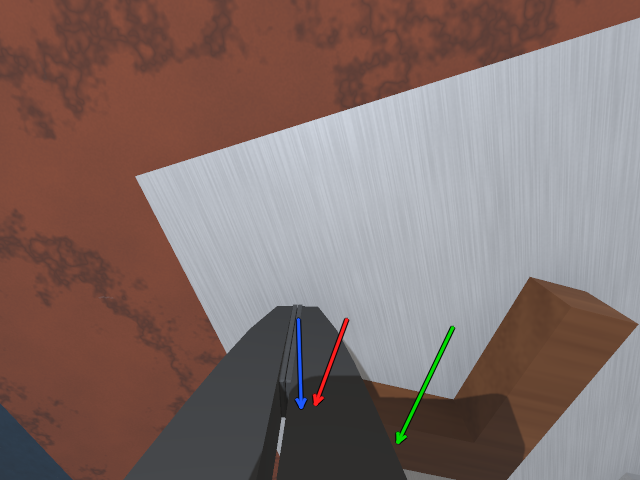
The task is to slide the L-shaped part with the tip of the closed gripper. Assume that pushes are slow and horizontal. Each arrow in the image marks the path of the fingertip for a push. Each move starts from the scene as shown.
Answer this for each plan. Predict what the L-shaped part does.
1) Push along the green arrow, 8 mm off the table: It slides, and turns counterclockwise by about 15° (seen from above).
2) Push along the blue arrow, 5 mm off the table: It slides, and turns counterclockwise by about 20° (seen from above).
